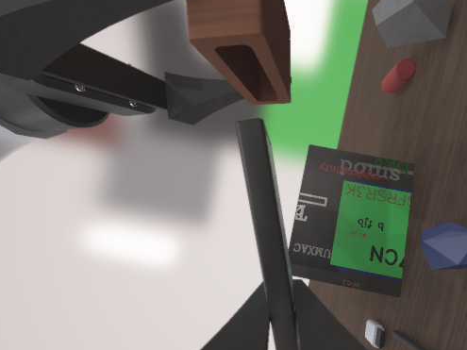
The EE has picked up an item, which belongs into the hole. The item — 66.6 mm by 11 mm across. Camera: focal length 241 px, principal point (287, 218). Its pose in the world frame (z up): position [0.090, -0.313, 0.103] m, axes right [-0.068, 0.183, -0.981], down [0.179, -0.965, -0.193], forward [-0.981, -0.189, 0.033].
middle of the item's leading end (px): (257, 135)
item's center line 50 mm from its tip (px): (273, 230)
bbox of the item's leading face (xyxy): [235, 117, 270, 146]
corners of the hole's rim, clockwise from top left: (211, 47), (249, 44), (280, 100), (258, 101)
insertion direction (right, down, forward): [-0.01, -0.98, -0.18]
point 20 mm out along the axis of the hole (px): (256, 122)
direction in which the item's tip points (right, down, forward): [-0.15, -0.98, -0.16]
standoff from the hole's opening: 0.0276 m
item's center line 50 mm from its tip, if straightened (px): (260, 230)
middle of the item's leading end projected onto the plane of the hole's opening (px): (255, 76)
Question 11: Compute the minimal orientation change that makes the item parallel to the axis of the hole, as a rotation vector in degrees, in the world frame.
[-8, 0, -1]
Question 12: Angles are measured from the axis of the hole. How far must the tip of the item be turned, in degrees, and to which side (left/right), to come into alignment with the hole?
8 degrees, right
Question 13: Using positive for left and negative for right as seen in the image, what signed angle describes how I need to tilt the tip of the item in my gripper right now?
-8°
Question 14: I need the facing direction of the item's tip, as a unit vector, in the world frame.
[-0.01, 0.94, 0.33]
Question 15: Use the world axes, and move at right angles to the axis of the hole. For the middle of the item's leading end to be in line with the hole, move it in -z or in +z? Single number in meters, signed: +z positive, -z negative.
0.0014
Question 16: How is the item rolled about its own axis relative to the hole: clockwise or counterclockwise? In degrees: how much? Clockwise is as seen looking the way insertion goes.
clockwise, 9°
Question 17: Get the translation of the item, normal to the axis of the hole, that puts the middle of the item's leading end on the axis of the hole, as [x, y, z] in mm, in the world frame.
[-5.8, -0.3, 1.4]
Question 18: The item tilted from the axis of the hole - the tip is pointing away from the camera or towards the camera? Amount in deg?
away, 2°
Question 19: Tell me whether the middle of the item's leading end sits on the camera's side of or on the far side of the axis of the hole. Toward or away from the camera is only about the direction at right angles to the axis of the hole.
camera's side
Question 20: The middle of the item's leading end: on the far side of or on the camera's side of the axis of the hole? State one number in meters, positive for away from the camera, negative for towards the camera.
-0.0059
